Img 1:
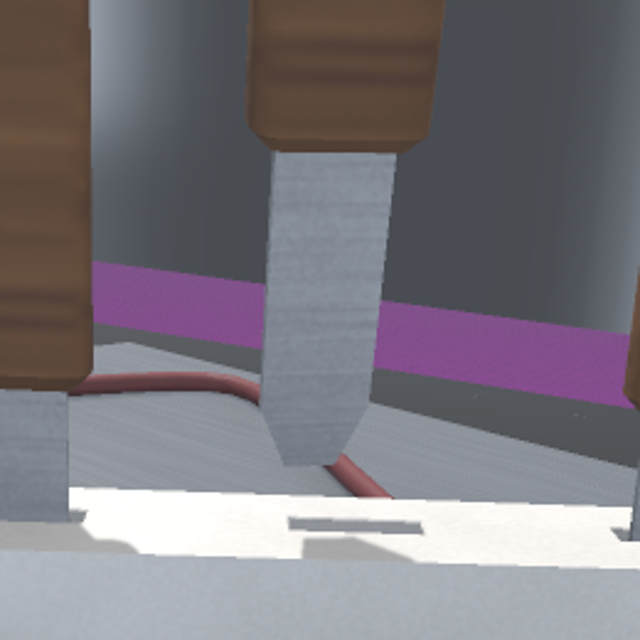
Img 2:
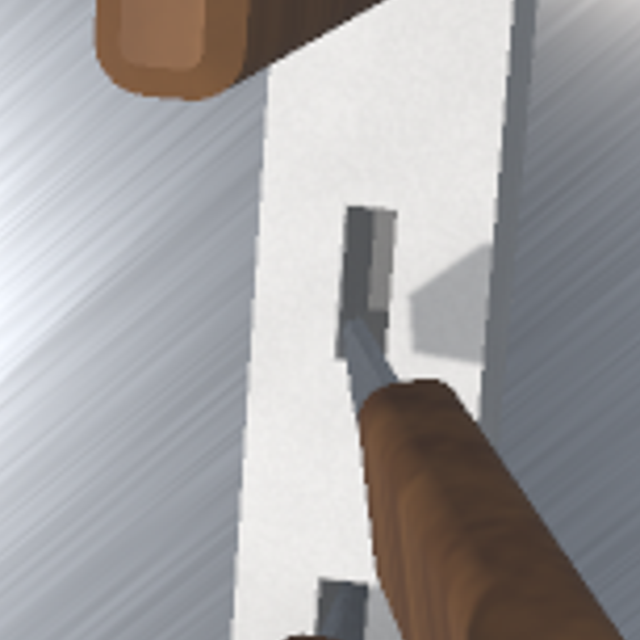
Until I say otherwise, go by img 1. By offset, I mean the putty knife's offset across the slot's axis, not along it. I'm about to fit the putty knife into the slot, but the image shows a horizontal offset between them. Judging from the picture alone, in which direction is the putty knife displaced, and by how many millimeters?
Left, 6 mm.
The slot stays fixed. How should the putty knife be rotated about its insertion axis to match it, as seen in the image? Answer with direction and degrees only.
clockwise 11 degrees
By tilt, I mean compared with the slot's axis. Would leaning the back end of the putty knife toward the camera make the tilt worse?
Yes
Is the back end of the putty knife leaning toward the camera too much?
Yes
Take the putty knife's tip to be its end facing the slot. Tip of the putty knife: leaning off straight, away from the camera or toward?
Away
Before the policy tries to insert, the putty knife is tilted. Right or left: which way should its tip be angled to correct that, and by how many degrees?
Right, 2 degrees
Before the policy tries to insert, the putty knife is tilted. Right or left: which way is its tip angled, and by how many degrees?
Left, 2 degrees
